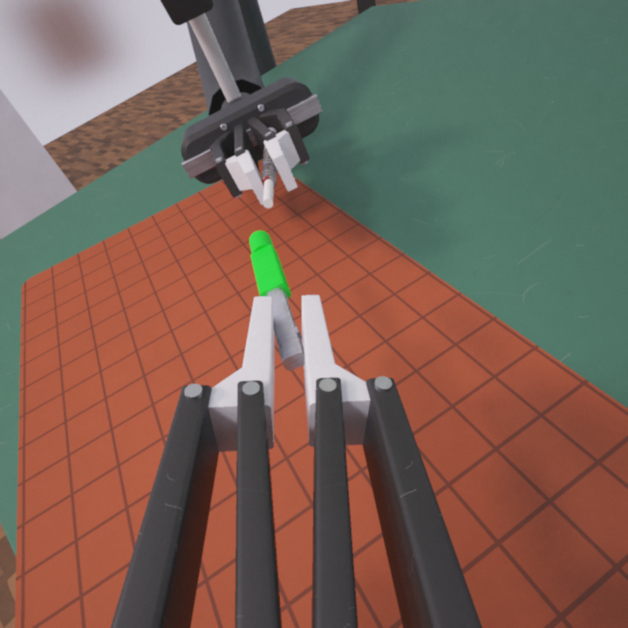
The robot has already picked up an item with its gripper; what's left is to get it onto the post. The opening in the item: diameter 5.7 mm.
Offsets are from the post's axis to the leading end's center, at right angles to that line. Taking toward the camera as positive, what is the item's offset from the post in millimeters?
-8.9 mm
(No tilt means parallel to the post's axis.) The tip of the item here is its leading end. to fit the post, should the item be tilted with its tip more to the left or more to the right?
right
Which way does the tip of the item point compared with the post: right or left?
Left
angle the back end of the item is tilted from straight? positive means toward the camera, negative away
+4°
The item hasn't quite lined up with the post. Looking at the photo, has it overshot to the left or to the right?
It has overshot to the left.
